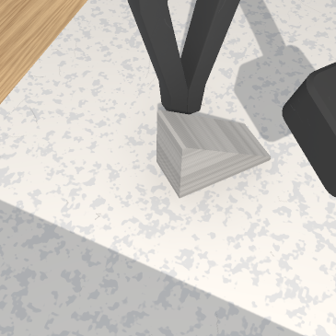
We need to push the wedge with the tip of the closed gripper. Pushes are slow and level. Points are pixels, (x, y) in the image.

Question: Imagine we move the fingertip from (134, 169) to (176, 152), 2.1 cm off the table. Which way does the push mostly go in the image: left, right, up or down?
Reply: right

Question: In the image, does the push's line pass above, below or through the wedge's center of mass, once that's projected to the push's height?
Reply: Through it

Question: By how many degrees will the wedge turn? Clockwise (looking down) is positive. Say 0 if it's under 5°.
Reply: 0
